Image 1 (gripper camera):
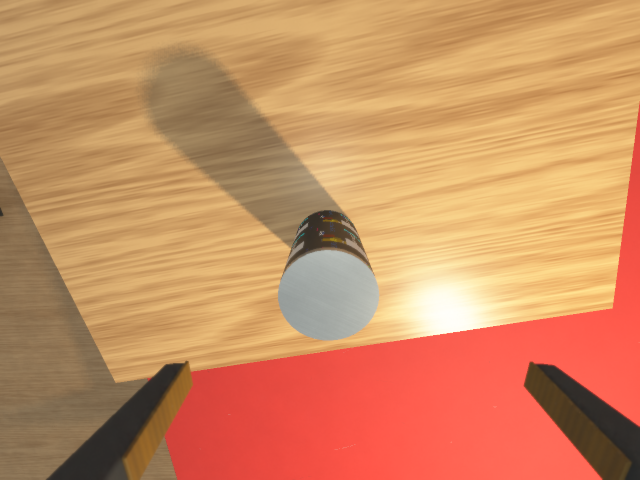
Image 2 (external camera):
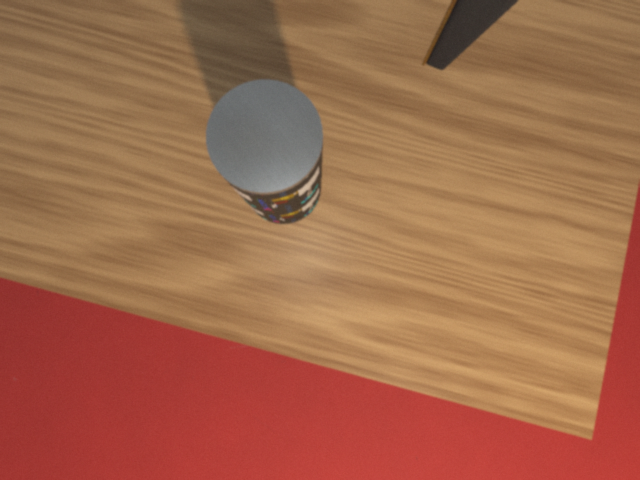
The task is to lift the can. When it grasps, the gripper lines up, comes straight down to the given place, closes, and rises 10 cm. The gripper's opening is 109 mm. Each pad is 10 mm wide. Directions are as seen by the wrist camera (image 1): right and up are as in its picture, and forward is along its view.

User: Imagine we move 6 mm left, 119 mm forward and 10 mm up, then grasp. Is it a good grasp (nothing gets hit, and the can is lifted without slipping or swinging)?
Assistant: Yes

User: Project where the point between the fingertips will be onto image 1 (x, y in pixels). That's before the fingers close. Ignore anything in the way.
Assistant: (327, 284)

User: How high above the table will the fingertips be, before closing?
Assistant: 95 mm

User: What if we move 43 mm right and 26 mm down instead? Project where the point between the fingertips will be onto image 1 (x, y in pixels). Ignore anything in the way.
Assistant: (489, 453)

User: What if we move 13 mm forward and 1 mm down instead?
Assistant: (352, 360)

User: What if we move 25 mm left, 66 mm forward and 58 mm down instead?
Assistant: (297, 422)

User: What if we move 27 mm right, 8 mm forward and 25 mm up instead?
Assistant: (430, 291)

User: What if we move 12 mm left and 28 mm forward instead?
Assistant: (319, 341)

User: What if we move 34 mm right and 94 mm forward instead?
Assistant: (390, 305)

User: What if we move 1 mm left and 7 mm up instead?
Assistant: (352, 352)
